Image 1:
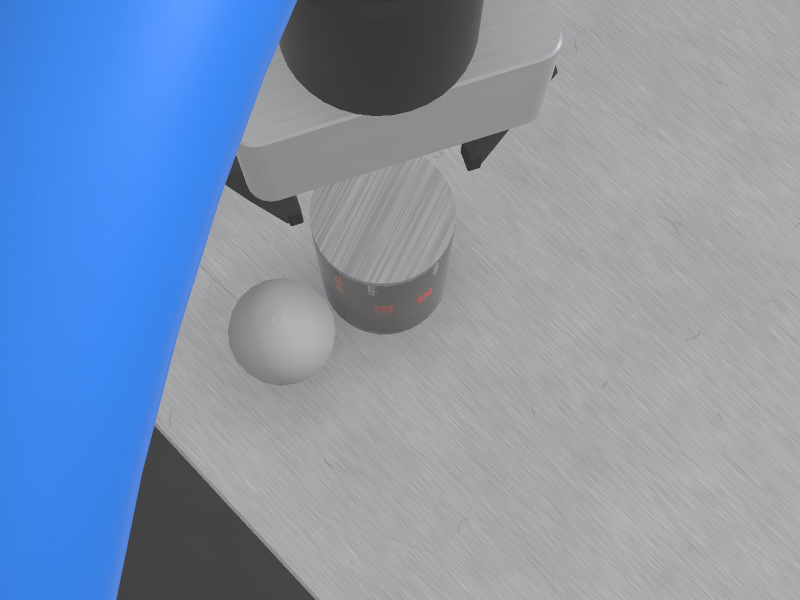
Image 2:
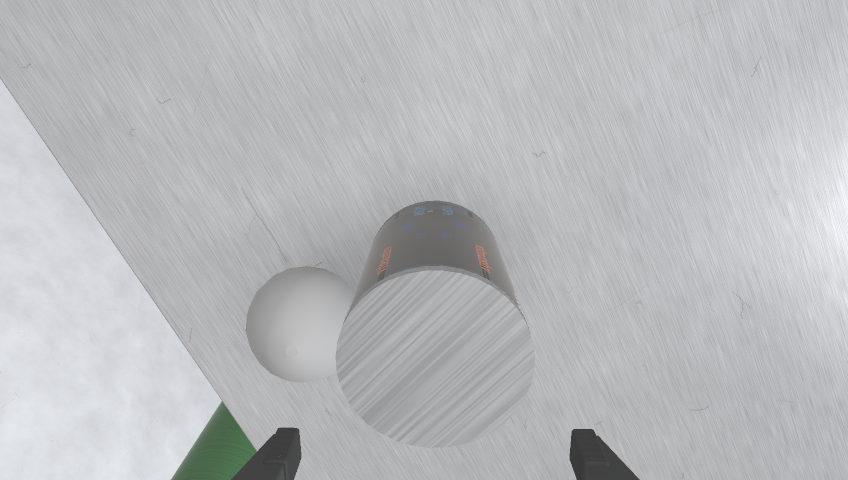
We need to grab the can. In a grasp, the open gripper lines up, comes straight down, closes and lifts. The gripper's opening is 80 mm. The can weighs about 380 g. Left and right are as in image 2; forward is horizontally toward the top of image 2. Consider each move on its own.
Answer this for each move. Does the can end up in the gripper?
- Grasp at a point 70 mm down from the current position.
Yes
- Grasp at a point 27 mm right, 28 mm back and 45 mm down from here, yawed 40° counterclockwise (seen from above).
No
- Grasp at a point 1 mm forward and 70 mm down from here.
Yes
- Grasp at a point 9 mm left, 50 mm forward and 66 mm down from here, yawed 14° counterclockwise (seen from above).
No
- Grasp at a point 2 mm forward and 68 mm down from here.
Yes
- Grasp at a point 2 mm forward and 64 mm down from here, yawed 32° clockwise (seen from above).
Yes
